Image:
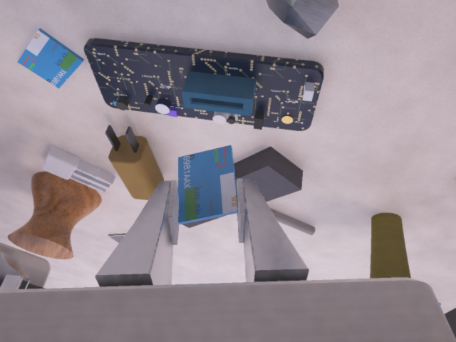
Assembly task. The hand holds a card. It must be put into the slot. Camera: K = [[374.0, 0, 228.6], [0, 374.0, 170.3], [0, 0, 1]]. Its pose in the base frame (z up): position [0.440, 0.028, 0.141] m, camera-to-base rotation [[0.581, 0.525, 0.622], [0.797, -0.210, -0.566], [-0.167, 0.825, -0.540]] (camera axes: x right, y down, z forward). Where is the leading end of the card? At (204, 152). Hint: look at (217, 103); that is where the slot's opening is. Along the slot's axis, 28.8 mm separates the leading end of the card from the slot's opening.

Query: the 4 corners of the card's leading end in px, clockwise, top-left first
(178, 156), (230, 144), (232, 147), (179, 159)
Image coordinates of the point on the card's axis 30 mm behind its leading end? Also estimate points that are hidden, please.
(207, 213)
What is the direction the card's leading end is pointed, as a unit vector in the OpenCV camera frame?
[-0.08, -0.82, 0.57]
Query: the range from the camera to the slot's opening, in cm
18.0 cm
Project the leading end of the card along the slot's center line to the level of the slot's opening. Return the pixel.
(217, 103)
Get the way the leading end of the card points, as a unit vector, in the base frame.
[-0.12, -0.21, -0.97]
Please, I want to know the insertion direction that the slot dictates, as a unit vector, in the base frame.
[0.00, 0.00, -1.00]
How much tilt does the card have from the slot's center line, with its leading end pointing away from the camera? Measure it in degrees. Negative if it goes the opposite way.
5
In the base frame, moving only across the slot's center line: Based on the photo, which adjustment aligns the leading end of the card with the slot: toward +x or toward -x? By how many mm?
0 mm
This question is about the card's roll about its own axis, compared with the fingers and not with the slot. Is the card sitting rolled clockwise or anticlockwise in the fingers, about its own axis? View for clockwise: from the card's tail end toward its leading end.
anticlockwise
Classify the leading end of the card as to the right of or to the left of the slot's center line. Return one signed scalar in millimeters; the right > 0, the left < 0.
0
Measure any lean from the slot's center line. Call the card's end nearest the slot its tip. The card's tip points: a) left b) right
a
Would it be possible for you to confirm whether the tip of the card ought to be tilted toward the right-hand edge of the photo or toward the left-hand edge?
It ought to be tilted toward the right-hand edge.
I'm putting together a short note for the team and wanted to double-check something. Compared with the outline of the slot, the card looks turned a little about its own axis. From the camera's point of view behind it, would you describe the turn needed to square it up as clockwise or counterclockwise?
Clockwise
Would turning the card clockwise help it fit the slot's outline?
Yes.
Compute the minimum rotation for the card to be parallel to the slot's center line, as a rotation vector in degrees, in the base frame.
[12, -7, 0]
